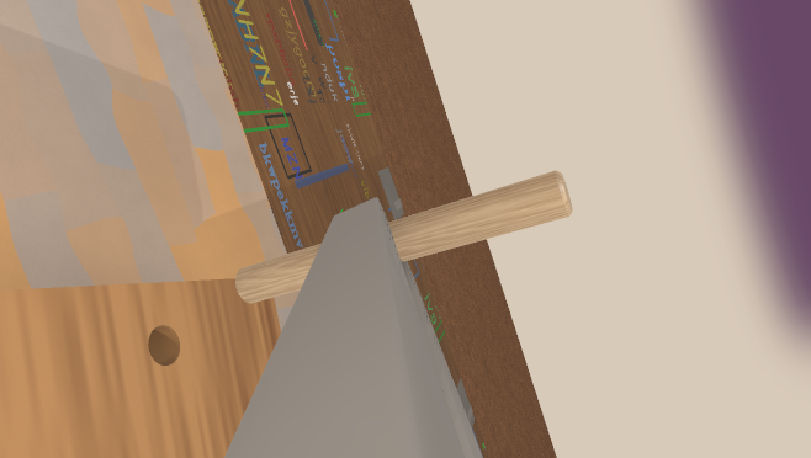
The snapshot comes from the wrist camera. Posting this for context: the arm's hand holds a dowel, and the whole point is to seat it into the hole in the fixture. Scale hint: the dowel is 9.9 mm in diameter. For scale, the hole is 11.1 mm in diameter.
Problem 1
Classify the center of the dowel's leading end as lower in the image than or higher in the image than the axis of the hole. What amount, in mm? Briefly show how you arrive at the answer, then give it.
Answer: Tip at (245, 286), hole at (164, 345)
Gap along the axis ≈ 23.9 mm
Pushed straight in, it lands at (181, 303)
Its miss has a component of 36.0 px toward the top of the picture
Scale that way ≈ 3.56 px/mm
Offset = 36.0 / 3.56 = 10.1 mm
Final answer: 10.1 mm higher
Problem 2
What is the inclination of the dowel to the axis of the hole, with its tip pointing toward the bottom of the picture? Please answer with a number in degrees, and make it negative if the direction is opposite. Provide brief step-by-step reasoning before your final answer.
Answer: Tip at (245, 286)
50 mm back along its center line: (412, 237)
If it were straight, that would be at (413, 239)
The difference has a component of 2.4 px toward the top of the picture
At about 4.31 px/mm, that's 2.4 / 4.31 = 0.6 mm
Its rear end leans asin(0.6 / 50) = 1° that way, so its tip points toward the bottom of the picture
Final answer: +1
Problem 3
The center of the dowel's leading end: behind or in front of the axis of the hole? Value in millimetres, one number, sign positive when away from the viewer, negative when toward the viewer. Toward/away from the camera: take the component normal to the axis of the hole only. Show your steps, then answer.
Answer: Tip at (245, 286), hole at (164, 345)
Gap along the axis ≈ 23.9 mm
Pushed straight in, it lands at (181, 303)
Its miss has a component of 25.7 px away from the viewer
Scale that way ≈ 2.72 px/mm
Offset = 25.7 / 2.72 = 9.4 mm
Final answer: +9.4
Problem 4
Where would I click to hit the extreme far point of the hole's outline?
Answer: (179, 340)
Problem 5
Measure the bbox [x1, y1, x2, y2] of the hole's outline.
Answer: [148, 325, 180, 365]
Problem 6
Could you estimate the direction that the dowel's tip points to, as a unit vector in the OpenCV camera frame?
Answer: [-0.87, 0.26, 0.43]
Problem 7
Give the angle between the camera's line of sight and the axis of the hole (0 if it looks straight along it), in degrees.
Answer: 43
